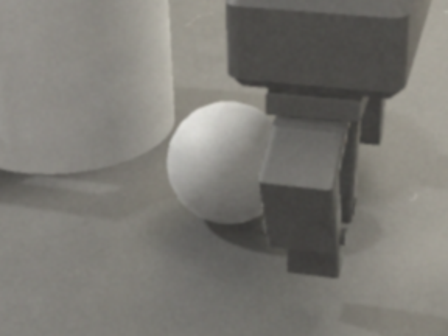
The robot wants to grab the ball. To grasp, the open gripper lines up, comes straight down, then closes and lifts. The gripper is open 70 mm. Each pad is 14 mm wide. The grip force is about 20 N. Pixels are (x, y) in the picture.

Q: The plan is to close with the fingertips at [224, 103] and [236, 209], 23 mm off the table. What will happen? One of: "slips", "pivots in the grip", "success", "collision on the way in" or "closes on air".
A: success
